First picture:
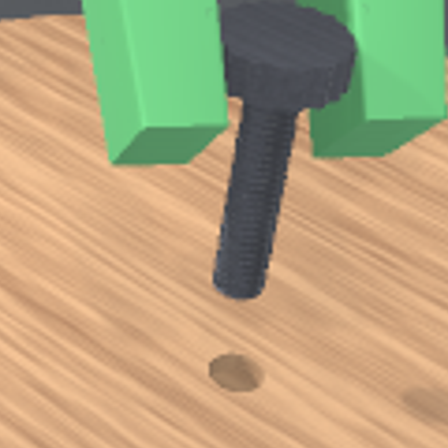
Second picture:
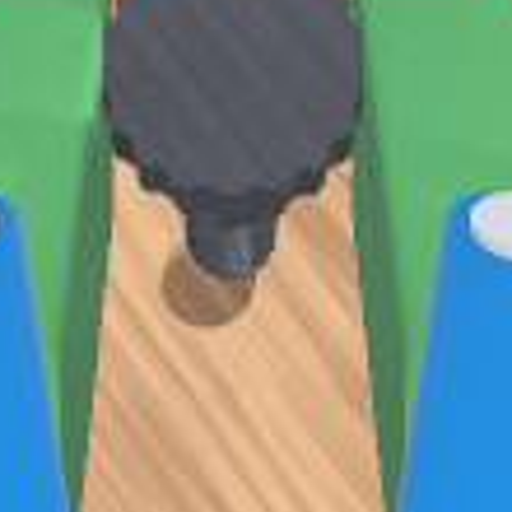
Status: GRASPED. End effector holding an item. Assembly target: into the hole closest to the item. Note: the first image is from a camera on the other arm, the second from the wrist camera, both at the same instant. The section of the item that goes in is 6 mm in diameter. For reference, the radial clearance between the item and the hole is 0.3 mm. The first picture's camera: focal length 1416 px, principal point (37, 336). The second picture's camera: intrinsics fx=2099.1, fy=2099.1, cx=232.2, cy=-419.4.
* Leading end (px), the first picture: (237, 285)
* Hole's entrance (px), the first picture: (236, 372)
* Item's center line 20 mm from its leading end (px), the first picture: (266, 130)
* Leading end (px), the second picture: (230, 235)
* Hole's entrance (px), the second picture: (207, 279)
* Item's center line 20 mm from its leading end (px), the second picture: (232, 130)
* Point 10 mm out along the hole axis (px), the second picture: (205, 231)
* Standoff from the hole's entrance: 12.6 mm
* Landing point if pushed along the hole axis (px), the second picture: (231, 295)
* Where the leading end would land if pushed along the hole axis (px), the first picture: (220, 367)
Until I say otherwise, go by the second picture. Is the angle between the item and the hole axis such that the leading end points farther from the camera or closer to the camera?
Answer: Farther
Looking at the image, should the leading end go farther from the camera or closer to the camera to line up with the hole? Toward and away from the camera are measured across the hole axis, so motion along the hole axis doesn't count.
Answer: Farther
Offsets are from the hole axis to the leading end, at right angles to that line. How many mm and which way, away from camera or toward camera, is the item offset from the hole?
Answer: 1.1 mm toward the camera.
